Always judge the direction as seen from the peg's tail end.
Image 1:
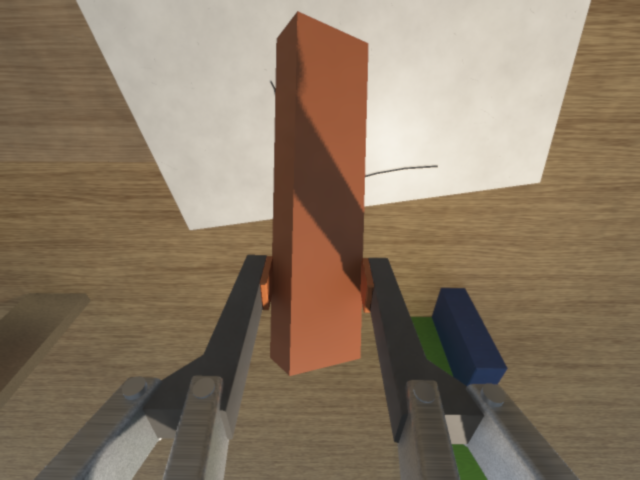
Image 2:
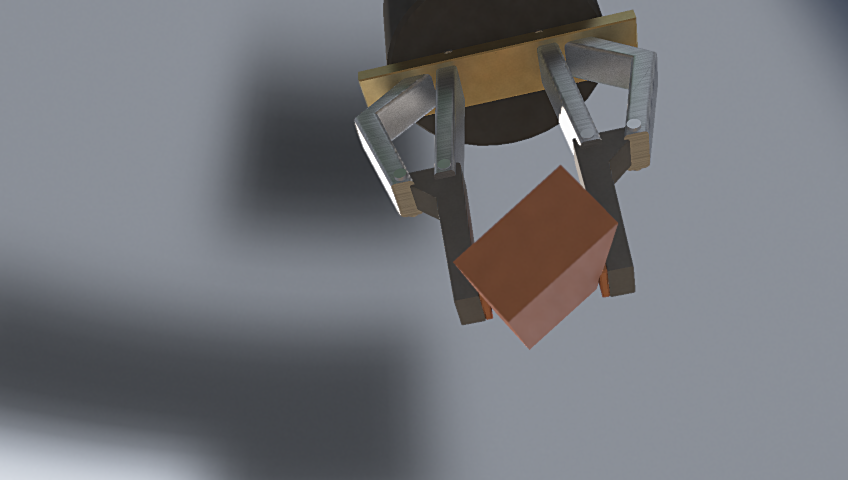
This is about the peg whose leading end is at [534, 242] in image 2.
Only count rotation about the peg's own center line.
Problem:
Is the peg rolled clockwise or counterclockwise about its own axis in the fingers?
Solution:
clockwise
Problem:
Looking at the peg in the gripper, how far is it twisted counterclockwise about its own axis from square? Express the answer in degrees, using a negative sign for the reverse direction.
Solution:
-31
